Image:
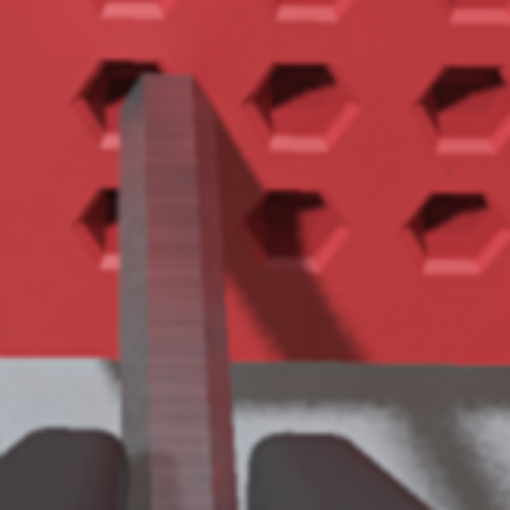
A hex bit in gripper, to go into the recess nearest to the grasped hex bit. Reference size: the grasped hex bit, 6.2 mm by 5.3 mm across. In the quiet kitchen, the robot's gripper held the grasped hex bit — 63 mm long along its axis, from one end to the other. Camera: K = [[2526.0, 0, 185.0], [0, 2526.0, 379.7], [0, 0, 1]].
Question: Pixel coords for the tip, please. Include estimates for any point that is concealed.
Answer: [166, 107]
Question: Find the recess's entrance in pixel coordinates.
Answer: [130, 104]
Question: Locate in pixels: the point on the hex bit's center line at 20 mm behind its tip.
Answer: [171, 271]
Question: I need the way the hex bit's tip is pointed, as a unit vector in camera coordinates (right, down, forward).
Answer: [-0.02, -0.57, 0.82]
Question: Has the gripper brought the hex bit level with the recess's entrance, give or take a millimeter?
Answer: Yes
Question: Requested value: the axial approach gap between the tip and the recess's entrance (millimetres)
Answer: 0.4
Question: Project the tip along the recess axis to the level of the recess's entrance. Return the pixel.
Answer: [166, 104]
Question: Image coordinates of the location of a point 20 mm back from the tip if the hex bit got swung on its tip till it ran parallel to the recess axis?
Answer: [167, 295]
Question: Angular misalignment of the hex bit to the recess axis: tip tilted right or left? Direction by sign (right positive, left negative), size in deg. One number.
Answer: -0.7
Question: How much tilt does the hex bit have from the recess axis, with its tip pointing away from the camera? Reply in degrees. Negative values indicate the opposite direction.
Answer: 5.1
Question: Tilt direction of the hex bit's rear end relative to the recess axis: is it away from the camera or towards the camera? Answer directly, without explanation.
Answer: Towards
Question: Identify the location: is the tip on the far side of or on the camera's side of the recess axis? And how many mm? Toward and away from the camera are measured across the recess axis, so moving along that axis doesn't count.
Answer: 0.0 mm
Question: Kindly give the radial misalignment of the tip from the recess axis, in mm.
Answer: 2.3
